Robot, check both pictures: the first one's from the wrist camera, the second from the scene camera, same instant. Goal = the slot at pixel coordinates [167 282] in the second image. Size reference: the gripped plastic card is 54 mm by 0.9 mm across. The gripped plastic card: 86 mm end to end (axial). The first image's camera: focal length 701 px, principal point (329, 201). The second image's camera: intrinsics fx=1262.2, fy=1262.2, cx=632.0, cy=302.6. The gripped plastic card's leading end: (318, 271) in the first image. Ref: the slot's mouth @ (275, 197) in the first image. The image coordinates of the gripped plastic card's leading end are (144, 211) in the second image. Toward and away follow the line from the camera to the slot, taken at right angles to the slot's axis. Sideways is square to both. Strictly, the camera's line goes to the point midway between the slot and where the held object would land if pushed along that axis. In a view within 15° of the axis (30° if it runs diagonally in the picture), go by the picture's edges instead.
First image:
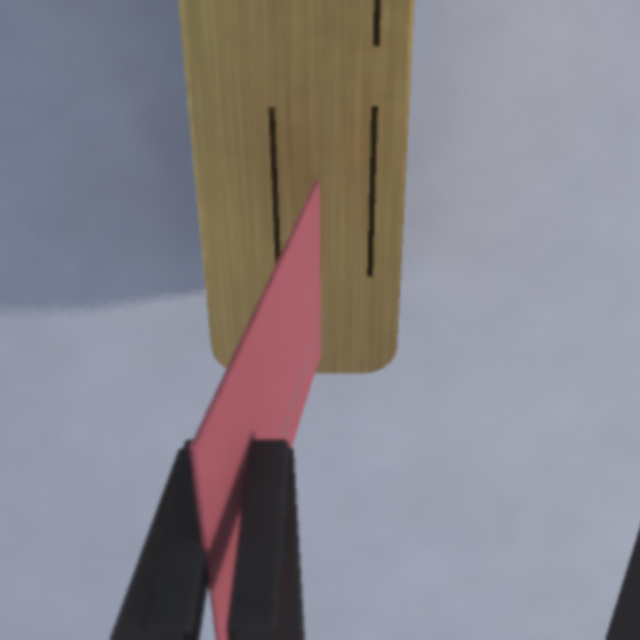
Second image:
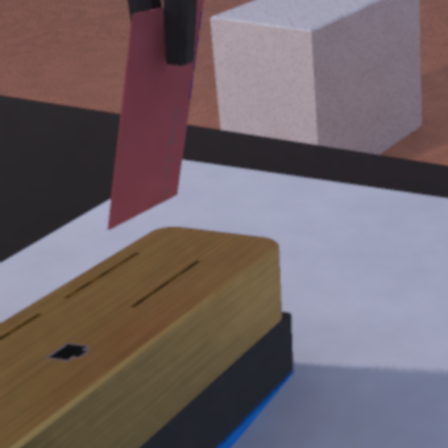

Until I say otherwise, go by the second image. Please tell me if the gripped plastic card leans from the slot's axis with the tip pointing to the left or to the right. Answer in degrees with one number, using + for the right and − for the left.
-10
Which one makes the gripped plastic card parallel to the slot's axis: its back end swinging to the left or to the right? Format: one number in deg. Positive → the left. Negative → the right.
10
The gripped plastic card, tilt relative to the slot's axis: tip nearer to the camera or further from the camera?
Further
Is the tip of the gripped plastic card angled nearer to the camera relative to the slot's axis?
No
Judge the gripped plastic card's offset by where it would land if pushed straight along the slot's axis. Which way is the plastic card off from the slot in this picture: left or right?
left
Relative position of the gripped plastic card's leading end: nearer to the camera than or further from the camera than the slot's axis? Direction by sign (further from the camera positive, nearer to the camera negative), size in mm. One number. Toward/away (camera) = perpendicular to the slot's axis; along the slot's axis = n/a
14.4
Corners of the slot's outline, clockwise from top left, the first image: (268, 108), (275, 108), (281, 276), (275, 276)
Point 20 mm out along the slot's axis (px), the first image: (269, 229)
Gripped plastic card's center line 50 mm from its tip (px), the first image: (268, 407)
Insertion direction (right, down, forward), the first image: [0.00, -0.44, 0.90]
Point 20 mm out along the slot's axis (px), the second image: (163, 236)
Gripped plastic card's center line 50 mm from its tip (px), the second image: (158, 95)
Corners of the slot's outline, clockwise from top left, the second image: (130, 306), (196, 260), (200, 261), (135, 307)
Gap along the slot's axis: 26.2 mm
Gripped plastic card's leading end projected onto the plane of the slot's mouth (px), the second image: (148, 271)
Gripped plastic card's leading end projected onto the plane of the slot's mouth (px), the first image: (320, 224)
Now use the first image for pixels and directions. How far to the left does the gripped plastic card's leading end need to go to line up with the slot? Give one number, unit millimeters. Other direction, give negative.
13.8
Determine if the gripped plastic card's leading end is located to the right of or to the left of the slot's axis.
Right
